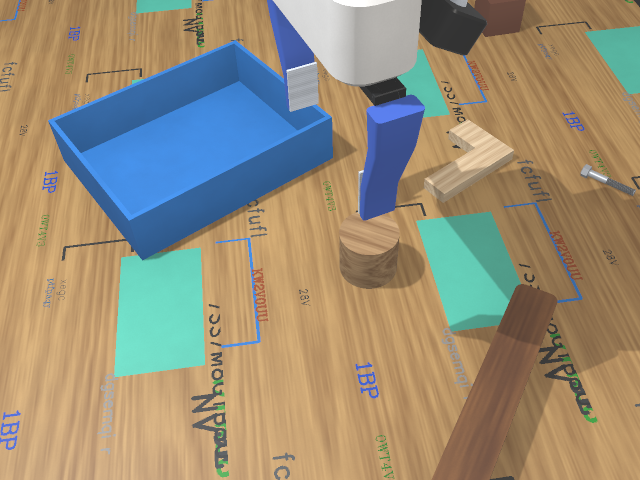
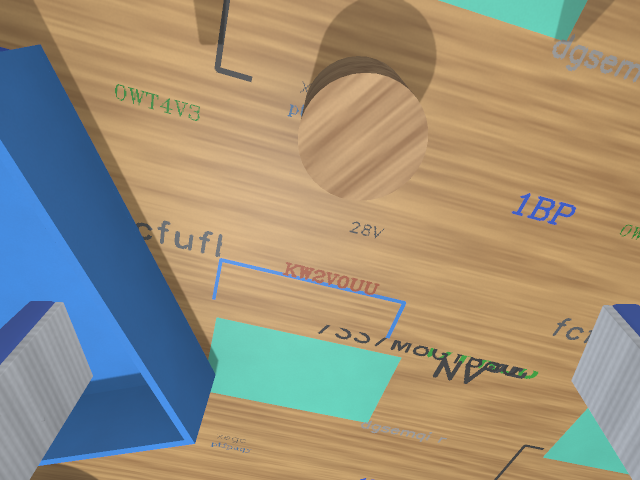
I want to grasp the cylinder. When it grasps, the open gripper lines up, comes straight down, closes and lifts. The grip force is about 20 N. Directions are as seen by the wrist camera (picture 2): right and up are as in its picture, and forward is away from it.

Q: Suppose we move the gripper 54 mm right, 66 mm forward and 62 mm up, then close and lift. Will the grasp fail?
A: Yes.

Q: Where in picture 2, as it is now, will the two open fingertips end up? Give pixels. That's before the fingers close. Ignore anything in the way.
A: (330, 128) and (620, 127)

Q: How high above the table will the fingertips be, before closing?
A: 21 mm

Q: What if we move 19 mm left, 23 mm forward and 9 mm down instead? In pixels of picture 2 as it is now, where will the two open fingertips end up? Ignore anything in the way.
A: (58, 353) and (457, 356)
